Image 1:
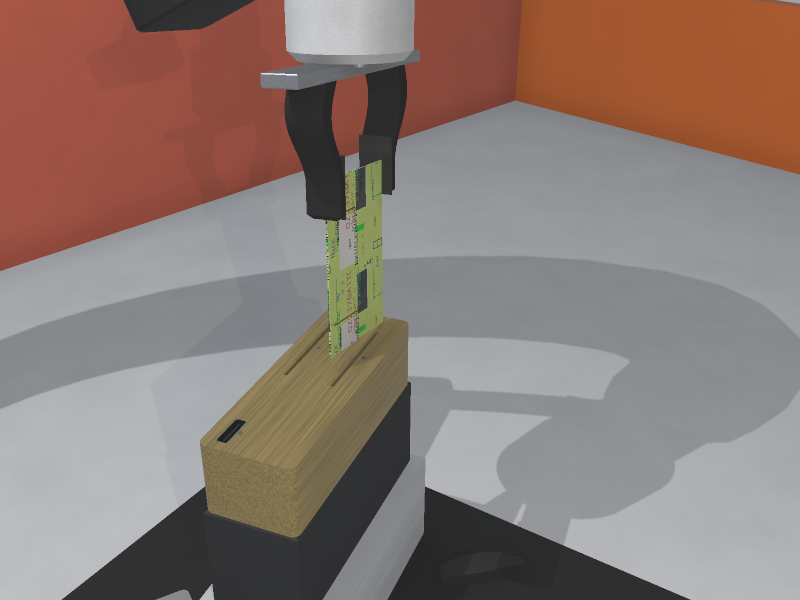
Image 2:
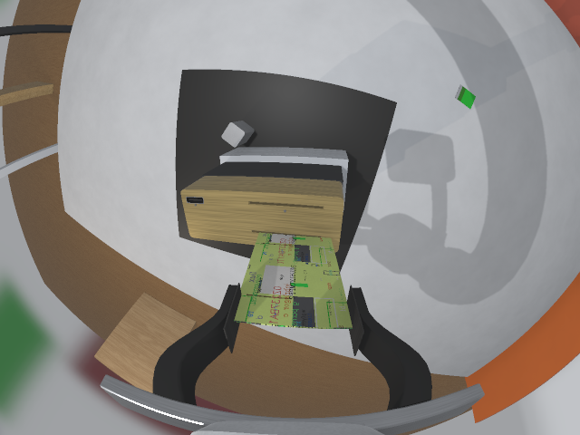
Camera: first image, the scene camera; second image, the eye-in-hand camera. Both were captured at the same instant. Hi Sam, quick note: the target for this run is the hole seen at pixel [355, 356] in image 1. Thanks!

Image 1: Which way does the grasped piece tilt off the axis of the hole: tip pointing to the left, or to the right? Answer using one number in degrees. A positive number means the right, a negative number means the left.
0

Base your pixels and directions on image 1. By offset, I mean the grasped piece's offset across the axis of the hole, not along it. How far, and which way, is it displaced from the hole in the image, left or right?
1 mm right

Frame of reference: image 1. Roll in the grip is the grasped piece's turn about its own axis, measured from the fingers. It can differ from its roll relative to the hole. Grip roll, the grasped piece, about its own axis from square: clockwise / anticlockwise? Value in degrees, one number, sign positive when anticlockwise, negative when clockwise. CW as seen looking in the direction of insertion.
-4

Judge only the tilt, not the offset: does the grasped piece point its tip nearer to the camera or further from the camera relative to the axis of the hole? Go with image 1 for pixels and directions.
Nearer

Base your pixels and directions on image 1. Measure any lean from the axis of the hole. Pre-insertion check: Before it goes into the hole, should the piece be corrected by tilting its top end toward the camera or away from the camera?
Its top end should be tilted 9° toward the camera.

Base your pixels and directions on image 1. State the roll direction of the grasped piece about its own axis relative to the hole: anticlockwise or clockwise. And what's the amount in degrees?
4° clockwise

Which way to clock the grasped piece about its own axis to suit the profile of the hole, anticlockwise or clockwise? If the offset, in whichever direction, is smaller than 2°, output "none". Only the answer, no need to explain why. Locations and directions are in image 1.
Anticlockwise

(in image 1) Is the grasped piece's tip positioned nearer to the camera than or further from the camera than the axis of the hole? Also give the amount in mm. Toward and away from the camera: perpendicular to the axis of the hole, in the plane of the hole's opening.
9 mm further

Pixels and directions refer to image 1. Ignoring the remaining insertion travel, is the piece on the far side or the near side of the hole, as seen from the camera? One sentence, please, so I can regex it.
It is on the far side.

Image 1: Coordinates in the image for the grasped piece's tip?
x=357, y=339

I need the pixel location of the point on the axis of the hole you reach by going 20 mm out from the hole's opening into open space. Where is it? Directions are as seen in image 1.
x=355, y=321

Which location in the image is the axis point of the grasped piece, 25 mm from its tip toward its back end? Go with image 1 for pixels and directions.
x=356, y=292

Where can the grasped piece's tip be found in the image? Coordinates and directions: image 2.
x=295, y=235

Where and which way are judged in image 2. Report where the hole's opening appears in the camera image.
x=285, y=234

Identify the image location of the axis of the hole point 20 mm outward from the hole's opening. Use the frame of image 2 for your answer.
x=279, y=249

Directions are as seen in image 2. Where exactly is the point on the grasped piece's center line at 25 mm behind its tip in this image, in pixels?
x=294, y=253

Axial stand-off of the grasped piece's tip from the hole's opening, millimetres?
5 mm

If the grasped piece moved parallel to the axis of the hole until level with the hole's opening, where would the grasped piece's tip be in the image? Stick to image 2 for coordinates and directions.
x=296, y=232

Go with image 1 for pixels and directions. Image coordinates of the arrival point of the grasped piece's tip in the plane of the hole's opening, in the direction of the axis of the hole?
x=357, y=347

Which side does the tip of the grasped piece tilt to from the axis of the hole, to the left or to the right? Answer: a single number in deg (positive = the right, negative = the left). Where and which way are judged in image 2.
-7
